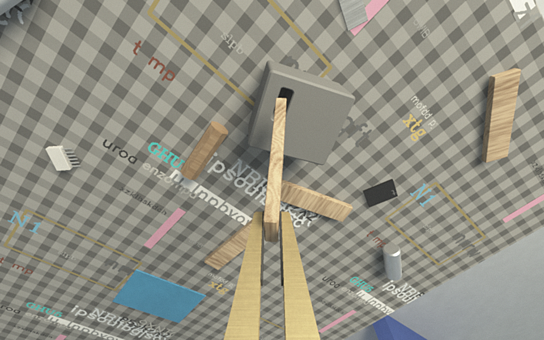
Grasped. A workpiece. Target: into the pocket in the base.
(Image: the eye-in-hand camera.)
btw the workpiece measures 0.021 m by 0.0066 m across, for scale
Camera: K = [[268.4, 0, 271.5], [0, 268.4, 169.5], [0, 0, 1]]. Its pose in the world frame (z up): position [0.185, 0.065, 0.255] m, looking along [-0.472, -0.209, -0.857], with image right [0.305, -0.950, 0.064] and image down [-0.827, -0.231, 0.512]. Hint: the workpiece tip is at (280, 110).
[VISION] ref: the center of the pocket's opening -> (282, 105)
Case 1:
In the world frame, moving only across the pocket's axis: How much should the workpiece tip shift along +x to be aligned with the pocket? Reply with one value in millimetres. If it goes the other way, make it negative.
0.1
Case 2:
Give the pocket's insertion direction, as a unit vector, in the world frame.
[0.00, 0.00, -1.00]
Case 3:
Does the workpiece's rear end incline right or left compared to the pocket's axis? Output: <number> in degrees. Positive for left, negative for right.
13
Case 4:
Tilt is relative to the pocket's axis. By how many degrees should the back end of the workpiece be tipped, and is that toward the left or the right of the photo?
13°, toward the right.
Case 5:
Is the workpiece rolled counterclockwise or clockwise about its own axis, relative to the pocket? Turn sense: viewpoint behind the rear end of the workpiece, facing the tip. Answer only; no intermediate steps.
counterclockwise
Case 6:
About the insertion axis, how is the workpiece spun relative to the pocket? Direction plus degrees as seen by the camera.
CCW 18°
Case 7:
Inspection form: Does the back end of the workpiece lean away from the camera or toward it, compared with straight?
The back end leans 17° away from the camera.
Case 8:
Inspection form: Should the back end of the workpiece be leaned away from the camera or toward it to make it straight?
The back end should be leaned 17° toward the camera.
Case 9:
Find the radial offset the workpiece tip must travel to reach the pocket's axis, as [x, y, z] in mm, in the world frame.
[0.1, -2.2, 0.0]
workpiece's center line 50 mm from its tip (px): (276, 169)
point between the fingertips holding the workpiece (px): (271, 214)
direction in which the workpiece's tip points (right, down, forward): [0.07, -0.77, 0.63]
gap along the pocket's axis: 13.0 mm
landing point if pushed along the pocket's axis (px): (279, 104)
